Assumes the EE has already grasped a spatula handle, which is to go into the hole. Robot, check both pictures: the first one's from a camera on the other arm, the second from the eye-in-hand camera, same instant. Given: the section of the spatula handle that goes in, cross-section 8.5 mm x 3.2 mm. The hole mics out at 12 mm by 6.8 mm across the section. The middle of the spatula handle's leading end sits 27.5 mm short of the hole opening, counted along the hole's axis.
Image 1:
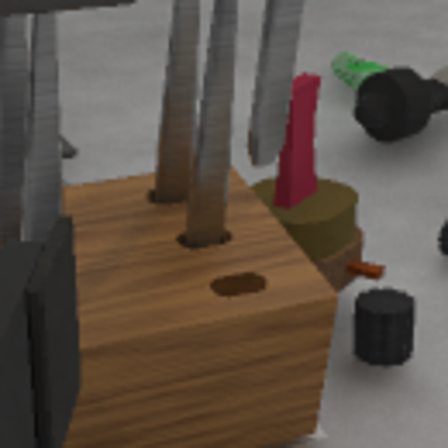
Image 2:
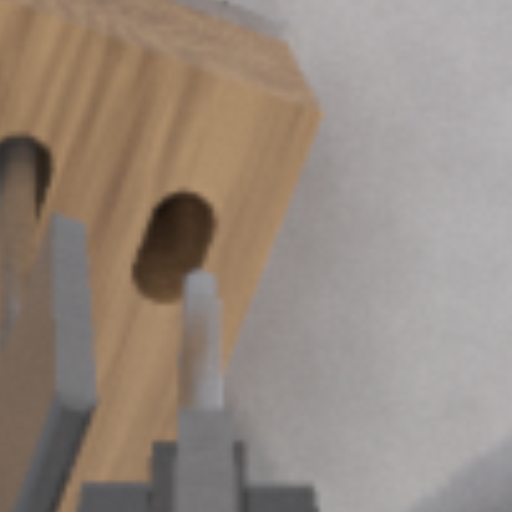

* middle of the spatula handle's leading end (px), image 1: [263, 163]
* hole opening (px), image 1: [238, 284]
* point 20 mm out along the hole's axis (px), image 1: [248, 199]
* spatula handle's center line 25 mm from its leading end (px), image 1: [280, 35]
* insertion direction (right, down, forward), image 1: [-0.11, 0.80, 0.60]
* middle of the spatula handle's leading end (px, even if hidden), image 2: [199, 309]
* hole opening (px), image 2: [174, 248]
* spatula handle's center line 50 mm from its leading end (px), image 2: [198, 453]
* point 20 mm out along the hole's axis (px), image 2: [185, 306]
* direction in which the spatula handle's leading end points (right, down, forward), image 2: [0.00, -0.32, 0.95]
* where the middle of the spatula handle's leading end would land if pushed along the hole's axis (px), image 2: [181, 228]
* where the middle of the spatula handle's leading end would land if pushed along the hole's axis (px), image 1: [248, 282]
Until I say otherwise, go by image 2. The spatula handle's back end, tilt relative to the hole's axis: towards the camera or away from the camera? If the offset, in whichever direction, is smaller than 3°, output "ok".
towards
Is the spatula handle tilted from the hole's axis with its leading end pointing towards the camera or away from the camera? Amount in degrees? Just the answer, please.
away, 6.4°
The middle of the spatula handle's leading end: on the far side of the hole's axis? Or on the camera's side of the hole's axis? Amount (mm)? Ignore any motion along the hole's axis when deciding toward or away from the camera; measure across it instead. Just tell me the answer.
camera's side, 1.8 mm
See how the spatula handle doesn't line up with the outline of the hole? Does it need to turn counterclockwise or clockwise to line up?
clockwise
